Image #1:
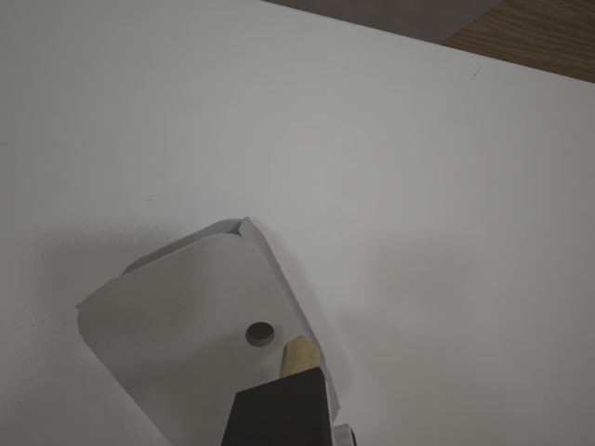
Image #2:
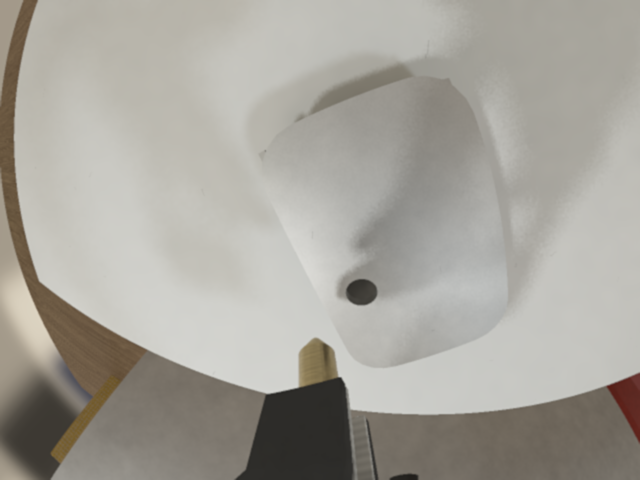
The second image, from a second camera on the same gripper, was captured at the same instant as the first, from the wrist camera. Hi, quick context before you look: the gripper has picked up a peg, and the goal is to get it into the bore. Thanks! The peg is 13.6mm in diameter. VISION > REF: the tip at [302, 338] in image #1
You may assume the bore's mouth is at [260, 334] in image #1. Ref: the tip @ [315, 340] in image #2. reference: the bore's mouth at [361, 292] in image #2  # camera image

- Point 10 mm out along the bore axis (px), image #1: [259, 350]
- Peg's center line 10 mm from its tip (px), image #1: [300, 358]
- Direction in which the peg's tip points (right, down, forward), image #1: [0.06, -0.24, 0.97]
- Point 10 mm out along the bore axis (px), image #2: [361, 306]
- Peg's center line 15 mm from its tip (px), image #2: [317, 369]
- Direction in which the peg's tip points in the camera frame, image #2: [-0.06, -0.37, 0.93]
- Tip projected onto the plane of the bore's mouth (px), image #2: [321, 311]
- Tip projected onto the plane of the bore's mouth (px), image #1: [296, 310]
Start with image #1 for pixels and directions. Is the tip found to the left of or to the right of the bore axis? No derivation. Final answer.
Right
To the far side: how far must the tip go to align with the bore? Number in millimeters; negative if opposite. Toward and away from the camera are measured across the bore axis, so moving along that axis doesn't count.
+10.7
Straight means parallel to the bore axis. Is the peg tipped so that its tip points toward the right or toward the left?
Its tip points toward the right.
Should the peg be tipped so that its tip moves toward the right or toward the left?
Its tip should move toward the left.
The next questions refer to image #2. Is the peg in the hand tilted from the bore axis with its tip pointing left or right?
Left
